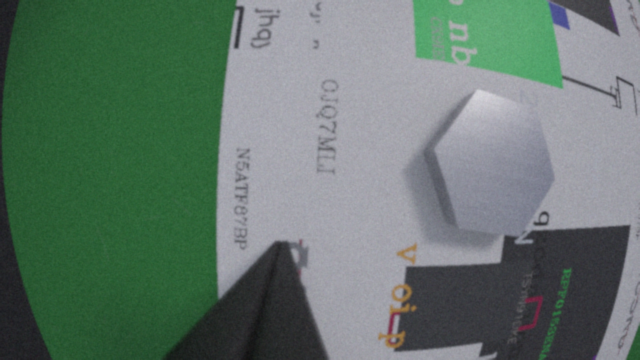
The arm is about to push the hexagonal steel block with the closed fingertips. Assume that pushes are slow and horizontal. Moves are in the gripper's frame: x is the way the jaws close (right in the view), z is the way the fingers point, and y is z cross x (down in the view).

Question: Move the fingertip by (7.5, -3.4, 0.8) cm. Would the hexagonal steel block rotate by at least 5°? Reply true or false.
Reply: true

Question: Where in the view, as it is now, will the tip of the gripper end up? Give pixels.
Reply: (468, 157)

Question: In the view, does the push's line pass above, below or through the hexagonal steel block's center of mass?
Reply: Above it

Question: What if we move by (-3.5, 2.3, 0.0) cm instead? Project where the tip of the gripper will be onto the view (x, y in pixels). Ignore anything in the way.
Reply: (208, 289)

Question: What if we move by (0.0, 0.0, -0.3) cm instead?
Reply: (281, 251)
